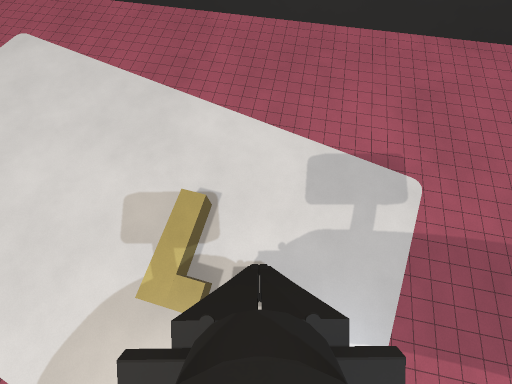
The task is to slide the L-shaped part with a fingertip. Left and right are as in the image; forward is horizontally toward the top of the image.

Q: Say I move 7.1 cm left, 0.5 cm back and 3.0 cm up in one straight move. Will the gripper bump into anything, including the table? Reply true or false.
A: true

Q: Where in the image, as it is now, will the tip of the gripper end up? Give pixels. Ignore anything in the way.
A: (130, 284)

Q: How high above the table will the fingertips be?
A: 3.7 cm

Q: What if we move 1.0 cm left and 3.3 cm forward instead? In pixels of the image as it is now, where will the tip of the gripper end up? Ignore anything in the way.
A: (244, 229)

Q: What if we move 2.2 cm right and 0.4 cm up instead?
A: (291, 276)
